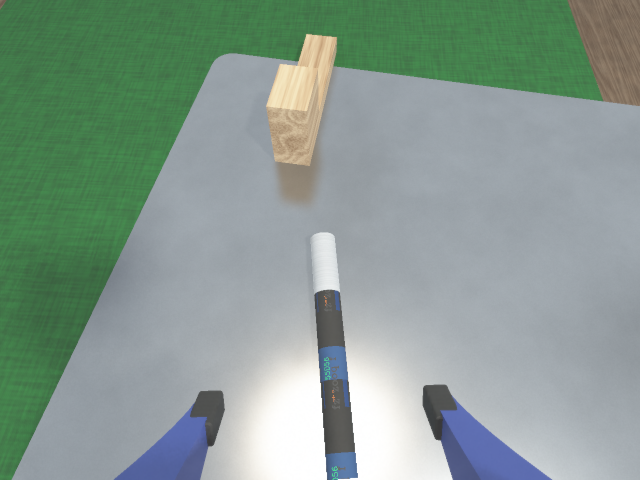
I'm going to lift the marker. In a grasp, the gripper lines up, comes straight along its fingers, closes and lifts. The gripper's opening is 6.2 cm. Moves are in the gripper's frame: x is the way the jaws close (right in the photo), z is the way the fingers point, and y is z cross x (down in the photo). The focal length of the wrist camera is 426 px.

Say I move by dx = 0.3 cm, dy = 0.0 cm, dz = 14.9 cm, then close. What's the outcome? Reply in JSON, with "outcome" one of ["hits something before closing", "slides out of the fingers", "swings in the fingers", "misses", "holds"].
{"outcome": "holds"}

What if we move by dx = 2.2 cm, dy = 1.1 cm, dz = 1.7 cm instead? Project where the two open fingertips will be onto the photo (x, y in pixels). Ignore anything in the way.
[296, 394] and [469, 390]

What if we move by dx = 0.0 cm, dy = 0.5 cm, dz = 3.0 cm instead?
[241, 361] and [403, 357]
